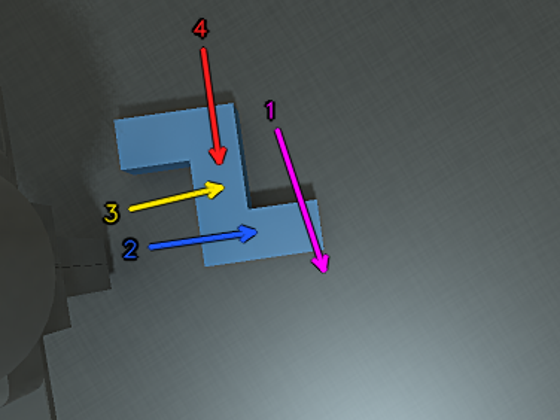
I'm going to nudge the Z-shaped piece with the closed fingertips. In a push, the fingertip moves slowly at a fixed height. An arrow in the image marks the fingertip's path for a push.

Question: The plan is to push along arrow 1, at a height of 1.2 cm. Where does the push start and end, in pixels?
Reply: From (277, 130) to (323, 269)

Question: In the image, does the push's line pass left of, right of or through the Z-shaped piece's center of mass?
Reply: Right of it

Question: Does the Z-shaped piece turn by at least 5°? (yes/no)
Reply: yes
